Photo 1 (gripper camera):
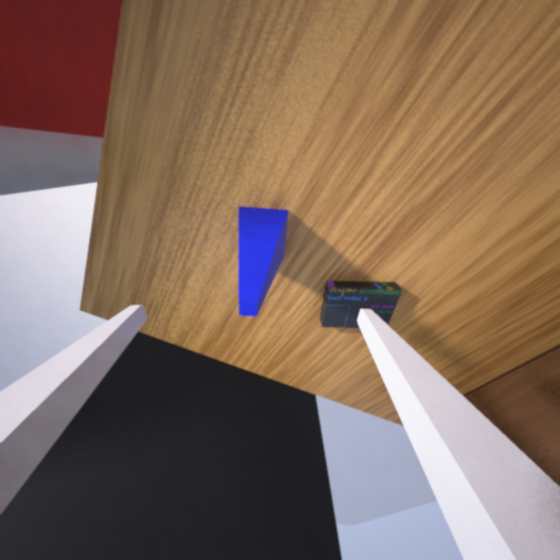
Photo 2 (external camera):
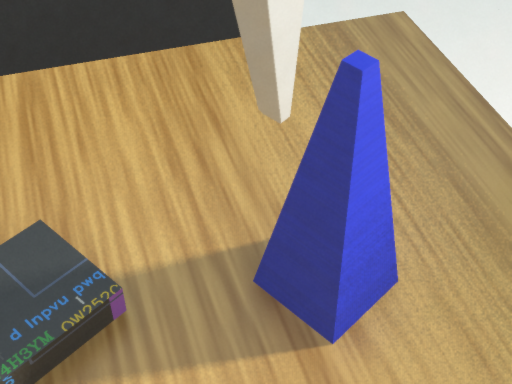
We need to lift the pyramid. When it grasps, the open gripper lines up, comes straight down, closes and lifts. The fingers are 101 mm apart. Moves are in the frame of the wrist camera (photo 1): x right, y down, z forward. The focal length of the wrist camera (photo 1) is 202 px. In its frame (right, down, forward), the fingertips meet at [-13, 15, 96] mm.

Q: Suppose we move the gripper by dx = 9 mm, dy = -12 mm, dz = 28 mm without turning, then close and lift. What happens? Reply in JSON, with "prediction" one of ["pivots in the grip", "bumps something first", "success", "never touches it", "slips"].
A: {"prediction": "success"}

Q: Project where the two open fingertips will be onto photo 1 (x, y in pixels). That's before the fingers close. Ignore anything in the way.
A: [191, 284] and [356, 287]
